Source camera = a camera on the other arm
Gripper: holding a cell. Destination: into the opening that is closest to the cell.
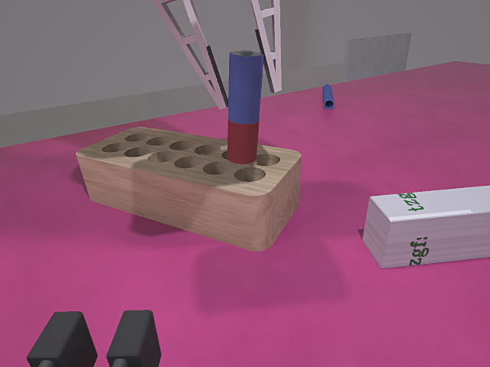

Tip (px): (241, 158)
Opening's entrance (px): (249, 174)
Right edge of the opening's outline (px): (265, 173)
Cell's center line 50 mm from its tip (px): (245, 86)
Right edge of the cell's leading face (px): (256, 158)
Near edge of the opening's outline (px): (250, 181)
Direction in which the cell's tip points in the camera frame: [-0.05, 0.86, 0.50]
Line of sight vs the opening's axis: 62.9°
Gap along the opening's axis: 12 mm
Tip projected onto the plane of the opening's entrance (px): (242, 172)
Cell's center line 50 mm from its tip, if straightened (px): (238, 86)
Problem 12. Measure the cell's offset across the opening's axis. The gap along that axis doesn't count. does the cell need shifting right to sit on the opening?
yes
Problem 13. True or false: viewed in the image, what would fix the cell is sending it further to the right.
True
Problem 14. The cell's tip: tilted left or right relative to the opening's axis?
Left
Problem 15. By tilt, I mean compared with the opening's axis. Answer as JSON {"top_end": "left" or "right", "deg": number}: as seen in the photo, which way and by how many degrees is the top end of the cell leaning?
{"top_end": "right", "deg": 5.0}
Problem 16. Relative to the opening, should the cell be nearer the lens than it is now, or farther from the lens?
Nearer
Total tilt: 5.3°
